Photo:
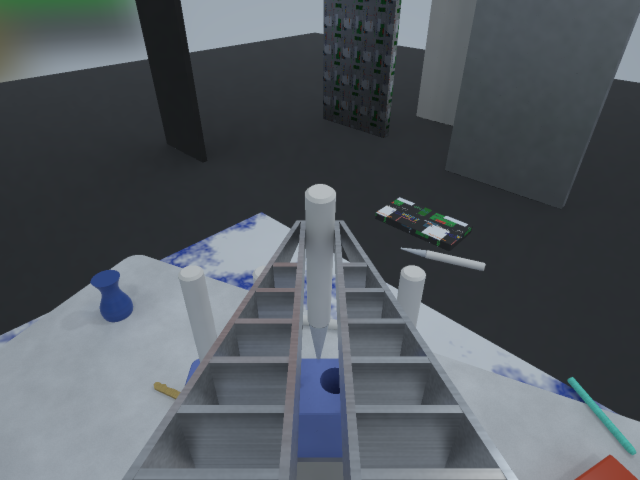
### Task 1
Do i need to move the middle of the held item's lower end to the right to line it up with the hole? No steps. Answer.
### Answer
yes
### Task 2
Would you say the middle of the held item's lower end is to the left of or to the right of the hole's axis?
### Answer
left
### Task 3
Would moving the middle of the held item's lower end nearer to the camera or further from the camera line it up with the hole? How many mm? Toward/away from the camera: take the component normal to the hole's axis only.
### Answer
nearer, 3 mm
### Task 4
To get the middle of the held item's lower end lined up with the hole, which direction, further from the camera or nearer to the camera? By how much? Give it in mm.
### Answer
nearer, 3 mm
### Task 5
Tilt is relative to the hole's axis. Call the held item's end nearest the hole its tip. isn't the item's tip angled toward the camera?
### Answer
no
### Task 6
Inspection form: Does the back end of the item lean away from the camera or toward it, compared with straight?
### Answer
The back end leans 9° toward the camera.
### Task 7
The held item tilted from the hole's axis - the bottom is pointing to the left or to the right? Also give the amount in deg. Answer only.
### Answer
left, 1°
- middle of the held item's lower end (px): [318, 357]
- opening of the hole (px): [335, 380]
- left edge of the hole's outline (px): [320, 380]
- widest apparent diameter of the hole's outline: 31 px
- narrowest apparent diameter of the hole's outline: 26 px
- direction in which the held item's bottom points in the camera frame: [-0.01, 0.72, 0.69]
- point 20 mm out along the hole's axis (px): [336, 352]
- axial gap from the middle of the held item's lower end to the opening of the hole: 12 mm
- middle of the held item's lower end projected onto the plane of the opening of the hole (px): [318, 374]
